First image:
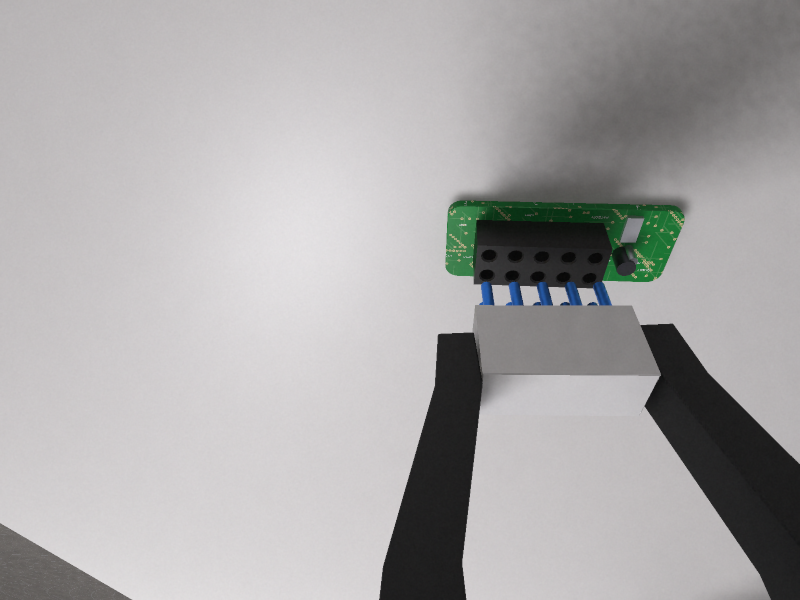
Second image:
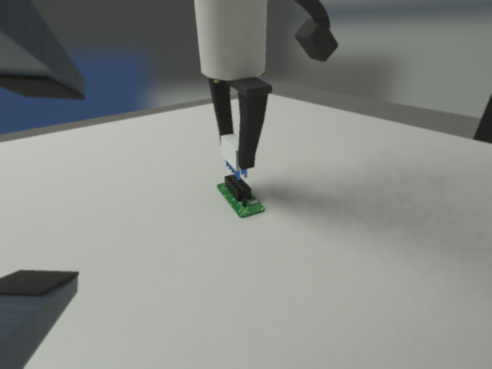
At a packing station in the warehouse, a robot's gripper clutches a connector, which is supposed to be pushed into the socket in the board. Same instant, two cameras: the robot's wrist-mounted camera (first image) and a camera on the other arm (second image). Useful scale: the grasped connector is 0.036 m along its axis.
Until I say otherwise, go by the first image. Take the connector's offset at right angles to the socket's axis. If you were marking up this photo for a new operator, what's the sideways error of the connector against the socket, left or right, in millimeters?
Left, 1.4 mm

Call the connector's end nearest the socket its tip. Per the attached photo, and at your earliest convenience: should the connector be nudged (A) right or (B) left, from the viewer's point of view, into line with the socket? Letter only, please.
A

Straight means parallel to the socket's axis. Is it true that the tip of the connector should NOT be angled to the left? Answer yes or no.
yes

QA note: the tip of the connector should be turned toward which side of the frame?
Right
